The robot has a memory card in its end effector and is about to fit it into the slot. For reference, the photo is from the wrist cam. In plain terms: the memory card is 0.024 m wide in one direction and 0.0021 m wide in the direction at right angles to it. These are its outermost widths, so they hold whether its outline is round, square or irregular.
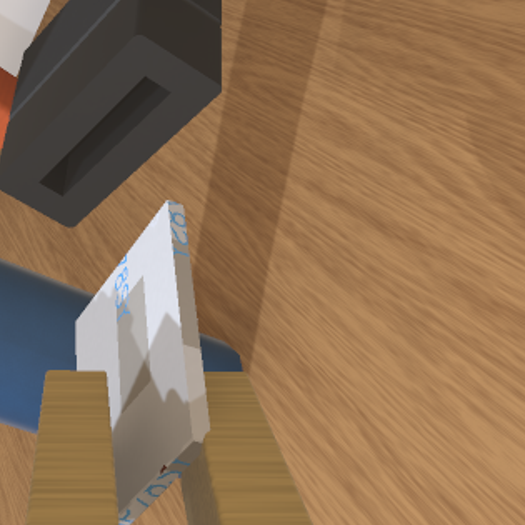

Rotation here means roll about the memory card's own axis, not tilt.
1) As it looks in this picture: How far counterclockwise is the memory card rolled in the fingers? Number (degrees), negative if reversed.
-25
